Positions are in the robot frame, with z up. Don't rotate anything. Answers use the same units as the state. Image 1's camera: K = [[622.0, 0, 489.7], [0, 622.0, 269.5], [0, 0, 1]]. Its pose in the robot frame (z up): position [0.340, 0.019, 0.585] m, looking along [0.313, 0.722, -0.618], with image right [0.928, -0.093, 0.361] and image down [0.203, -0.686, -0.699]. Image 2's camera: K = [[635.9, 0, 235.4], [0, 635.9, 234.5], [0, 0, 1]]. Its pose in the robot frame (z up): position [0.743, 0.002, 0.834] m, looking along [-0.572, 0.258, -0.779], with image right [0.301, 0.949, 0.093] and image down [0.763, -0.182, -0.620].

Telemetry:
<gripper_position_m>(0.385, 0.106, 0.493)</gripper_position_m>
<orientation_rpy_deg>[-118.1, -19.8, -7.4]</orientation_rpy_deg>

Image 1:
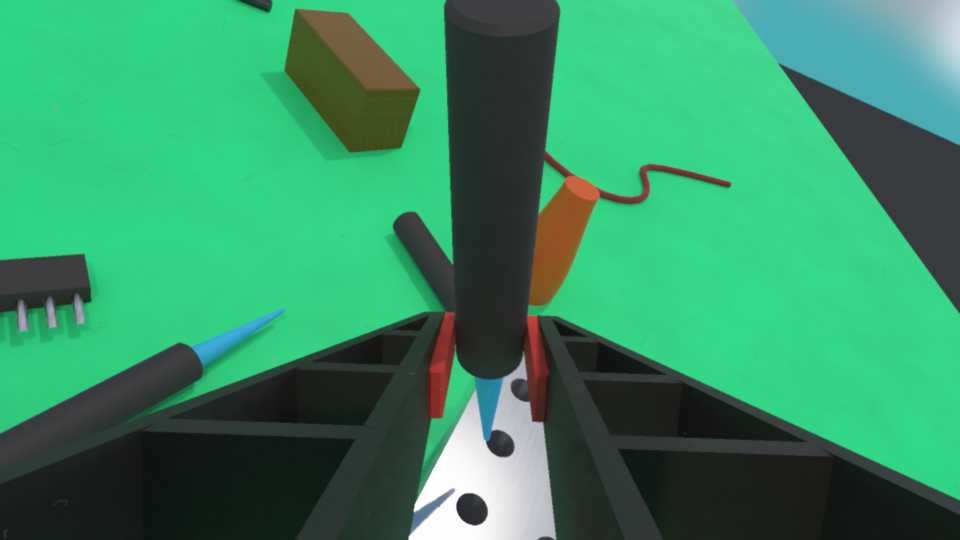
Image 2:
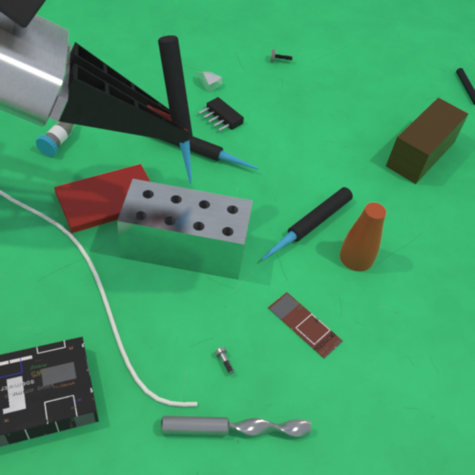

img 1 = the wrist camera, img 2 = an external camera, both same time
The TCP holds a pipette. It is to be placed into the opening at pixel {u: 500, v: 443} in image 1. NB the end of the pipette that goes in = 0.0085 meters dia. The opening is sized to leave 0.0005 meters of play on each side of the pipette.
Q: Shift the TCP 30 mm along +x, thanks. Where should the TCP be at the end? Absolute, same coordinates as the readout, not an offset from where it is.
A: (0.415, 0.106, 0.493)
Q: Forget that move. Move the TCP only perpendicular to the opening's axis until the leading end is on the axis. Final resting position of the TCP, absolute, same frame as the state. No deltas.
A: (0.396, 0.115, 0.493)
